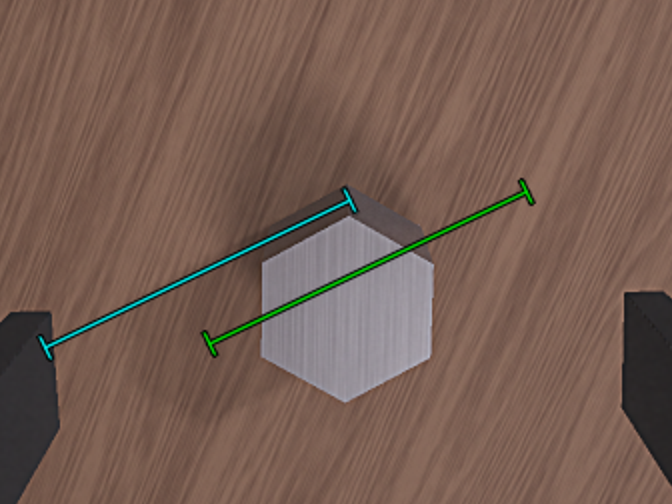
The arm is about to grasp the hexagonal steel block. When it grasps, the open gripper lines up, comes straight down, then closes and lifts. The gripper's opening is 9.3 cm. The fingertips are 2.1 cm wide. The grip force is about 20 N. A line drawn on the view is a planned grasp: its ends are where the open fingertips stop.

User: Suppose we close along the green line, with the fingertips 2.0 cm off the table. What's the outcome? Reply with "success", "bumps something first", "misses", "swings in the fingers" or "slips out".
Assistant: success
